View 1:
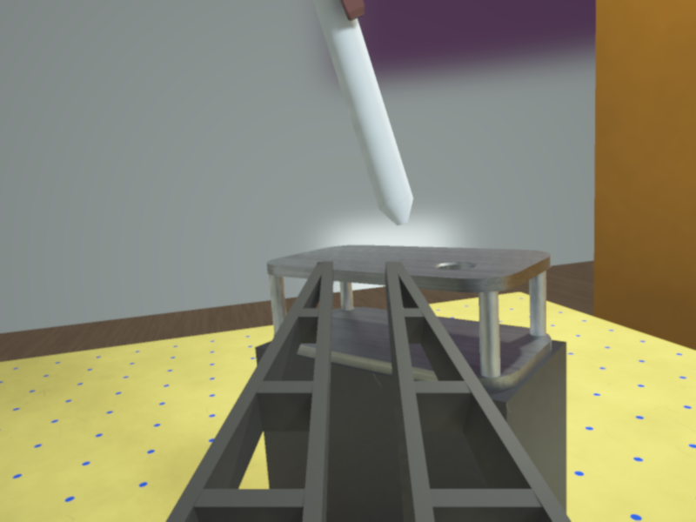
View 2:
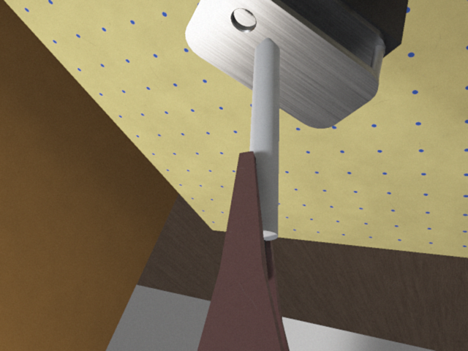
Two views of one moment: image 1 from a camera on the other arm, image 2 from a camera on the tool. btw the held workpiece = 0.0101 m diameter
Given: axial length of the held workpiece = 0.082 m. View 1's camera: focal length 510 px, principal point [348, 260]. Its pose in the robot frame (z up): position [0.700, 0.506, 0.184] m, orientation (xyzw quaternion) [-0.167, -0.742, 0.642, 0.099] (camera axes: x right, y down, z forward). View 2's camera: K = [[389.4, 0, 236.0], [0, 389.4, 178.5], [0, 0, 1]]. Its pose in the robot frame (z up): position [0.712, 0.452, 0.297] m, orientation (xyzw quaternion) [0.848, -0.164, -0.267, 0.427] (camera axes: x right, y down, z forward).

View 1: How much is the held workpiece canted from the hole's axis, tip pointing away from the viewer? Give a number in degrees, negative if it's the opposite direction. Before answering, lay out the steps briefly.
If it were straight, the held workpiece would be seen about 85° from end-on
It's seen about 91° from end-on
Its tail end leans 91 - 85 = 6° away from the viewer, so its tip points toward the viewer
Final answer: -6

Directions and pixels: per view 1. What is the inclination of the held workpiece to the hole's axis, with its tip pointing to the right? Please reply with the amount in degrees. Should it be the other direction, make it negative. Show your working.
Tip at [402, 224]
50 mm back along its center line: [348, 53]
If it were straight, that would be at [392, 37]
The difference has a component of 46.3 px to the left
At about 3.66 px/mm, that's 46.3 / 3.66 = 12.7 mm
Its tail end leans asin(12.7 / 50) = 15° that way, so its tip points to the right
Final answer: 15

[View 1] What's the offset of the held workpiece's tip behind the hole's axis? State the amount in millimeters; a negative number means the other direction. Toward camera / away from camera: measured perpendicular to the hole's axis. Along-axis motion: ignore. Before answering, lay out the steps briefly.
View 1: tip at [402, 224], hole at [455, 265]
View 2: tip at [267, 40], hole at [243, 20]
Let g be the gap along the axis, d the offset away from view 1's camera, and s the offset to the right in view 1
s ≈ -14.5 mm
In view 1 it looks 12.2 mm out along the axis: 0.98 g + 0.18 d + 0.01 s = 12.2
In view 2 it looks 2.0 mm out along the axis: 0.64 g + 0.71 d + 0.3 s = 2.0
Solving: g = 13.1 mm, d = -2.9 mm
Final answer: -2.9
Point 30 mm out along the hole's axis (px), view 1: [451, 159]
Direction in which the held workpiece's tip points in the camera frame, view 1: [0.30, 0.95, 0.02]
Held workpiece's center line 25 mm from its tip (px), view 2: [266, 89]
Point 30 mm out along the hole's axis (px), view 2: [220, 67]
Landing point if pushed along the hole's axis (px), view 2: [276, 20]
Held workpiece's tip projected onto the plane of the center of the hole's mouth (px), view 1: [404, 269]

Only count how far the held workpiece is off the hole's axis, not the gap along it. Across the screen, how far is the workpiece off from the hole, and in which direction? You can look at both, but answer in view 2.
12.6 mm to the right

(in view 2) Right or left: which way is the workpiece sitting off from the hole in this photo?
right

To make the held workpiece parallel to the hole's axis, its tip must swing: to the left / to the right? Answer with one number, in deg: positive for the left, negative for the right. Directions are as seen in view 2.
-16

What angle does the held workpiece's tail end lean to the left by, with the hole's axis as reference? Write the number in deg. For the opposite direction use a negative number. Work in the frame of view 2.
-16
